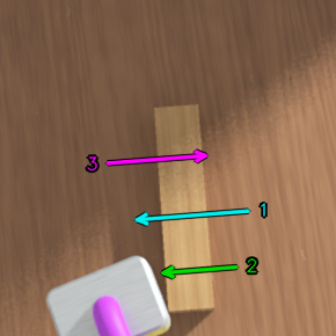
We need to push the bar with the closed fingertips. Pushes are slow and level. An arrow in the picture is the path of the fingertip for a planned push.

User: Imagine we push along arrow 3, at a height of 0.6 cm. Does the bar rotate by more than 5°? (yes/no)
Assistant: yes
